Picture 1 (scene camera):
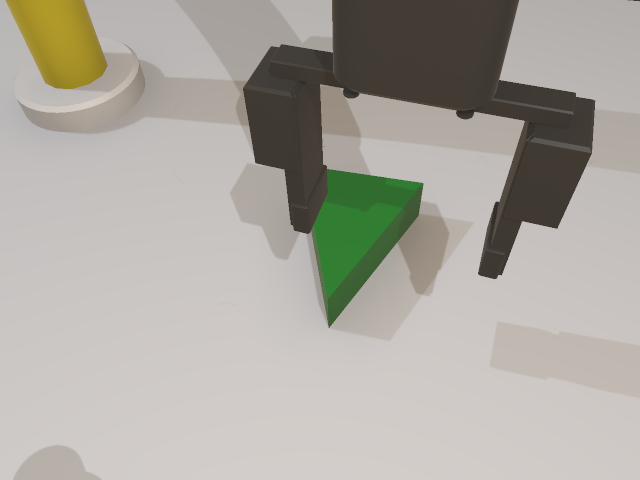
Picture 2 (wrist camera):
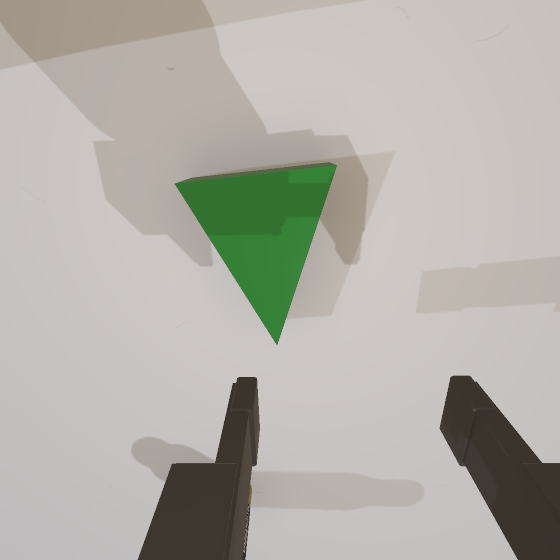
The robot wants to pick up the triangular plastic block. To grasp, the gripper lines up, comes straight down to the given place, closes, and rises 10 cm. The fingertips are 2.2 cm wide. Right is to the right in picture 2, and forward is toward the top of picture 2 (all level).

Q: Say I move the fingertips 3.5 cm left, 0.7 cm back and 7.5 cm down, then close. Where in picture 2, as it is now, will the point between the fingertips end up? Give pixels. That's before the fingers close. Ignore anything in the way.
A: [267, 319]

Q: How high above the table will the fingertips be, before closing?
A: 0.4 cm

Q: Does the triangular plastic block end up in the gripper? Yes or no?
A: Yes
